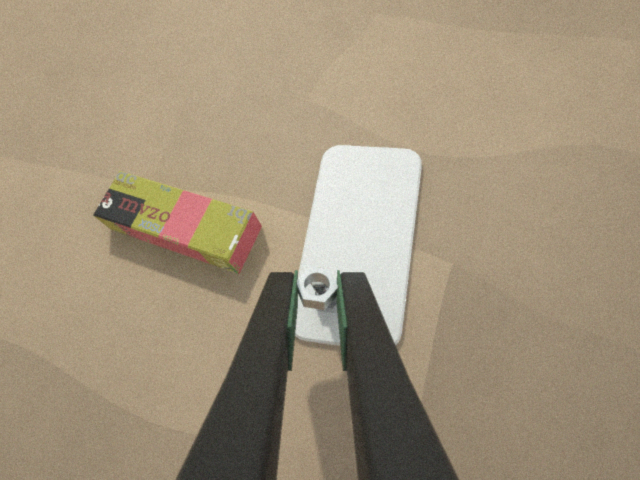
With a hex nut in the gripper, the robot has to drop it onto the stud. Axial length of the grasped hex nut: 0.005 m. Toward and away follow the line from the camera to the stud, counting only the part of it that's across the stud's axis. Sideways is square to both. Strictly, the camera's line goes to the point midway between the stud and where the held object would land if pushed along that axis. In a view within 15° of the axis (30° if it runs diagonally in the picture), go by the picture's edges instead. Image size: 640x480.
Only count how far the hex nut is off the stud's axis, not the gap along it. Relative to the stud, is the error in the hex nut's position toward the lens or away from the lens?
Toward the lens
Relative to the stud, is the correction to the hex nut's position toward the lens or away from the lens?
Away from the lens
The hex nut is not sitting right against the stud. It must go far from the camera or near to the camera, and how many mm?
Far from the camera, by 5 mm.
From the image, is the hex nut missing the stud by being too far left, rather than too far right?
Yes
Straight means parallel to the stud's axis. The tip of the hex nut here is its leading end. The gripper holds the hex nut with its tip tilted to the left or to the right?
The tip is tilted to the left.
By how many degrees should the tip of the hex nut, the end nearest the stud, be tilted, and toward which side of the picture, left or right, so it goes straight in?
12° to the right
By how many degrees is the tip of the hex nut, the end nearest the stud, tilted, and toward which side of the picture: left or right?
12° to the left
